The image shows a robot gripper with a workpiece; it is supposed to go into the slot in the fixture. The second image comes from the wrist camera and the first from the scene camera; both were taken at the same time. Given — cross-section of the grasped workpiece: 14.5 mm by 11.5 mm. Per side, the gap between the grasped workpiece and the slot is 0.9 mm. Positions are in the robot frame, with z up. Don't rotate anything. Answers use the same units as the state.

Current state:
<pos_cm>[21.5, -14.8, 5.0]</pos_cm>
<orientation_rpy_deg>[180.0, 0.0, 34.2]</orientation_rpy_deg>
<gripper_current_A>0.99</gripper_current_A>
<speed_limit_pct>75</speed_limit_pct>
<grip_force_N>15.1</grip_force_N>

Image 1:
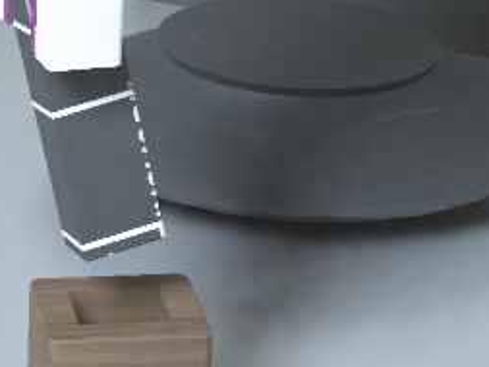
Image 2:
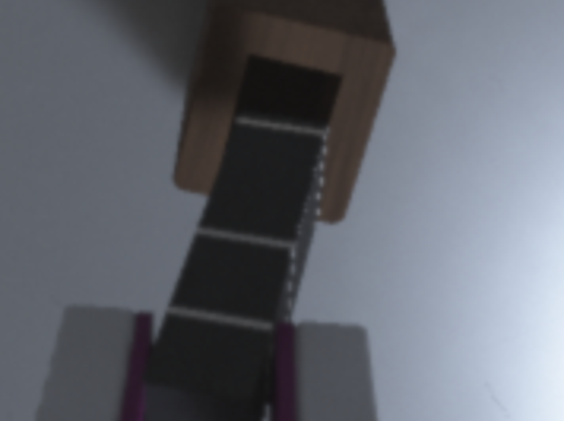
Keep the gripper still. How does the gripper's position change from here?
[0.0, 0.0, 0.0]
